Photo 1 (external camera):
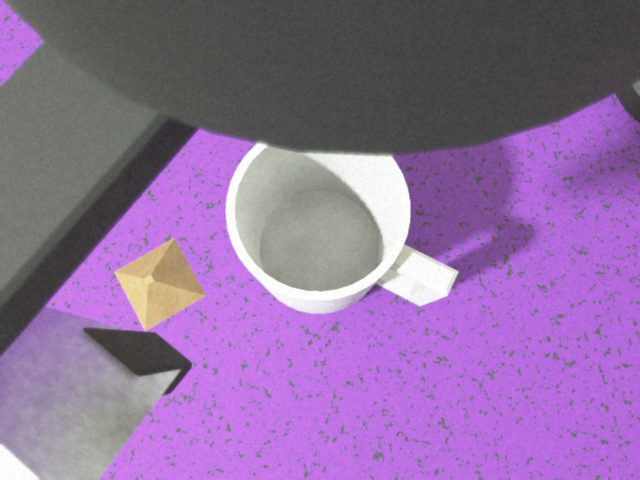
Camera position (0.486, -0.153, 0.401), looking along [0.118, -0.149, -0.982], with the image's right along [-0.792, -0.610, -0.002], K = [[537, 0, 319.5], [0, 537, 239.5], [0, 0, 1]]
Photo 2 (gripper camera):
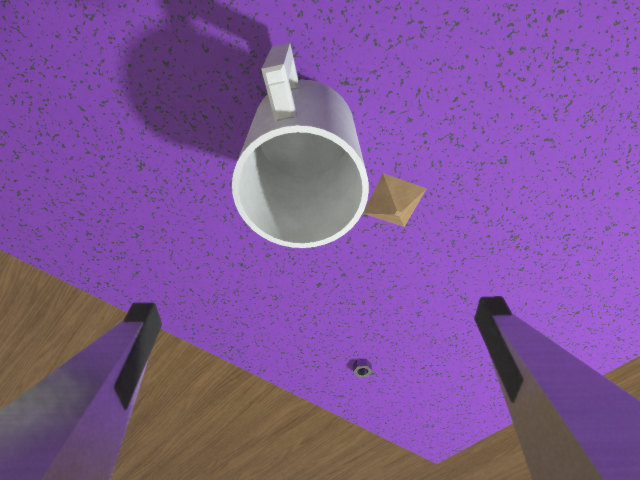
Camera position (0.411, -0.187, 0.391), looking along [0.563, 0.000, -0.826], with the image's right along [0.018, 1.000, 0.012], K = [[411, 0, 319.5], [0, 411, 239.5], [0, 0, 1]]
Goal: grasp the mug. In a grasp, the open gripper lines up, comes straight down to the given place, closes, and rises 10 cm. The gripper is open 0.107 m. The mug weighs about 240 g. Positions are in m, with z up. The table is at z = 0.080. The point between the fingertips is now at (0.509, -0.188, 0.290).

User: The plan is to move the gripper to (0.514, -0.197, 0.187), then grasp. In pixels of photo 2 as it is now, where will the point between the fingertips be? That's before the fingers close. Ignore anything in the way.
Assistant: (300, 186)

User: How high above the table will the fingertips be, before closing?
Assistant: 0.107 m

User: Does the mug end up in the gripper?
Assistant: No.

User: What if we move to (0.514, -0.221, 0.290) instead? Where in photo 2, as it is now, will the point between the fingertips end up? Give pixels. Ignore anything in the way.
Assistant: (221, 323)

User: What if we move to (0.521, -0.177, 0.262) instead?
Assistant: (343, 284)

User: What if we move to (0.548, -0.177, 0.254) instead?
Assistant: (343, 316)
